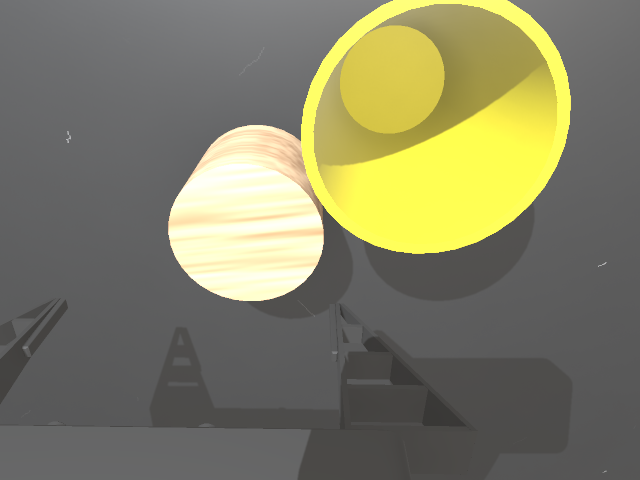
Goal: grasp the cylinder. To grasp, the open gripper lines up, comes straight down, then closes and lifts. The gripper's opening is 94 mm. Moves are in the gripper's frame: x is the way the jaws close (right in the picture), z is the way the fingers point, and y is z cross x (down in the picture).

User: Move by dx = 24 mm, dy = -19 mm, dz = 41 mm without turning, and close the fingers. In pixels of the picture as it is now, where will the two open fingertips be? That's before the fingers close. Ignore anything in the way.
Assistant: (161, 208) and (386, 213)

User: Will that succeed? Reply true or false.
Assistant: true
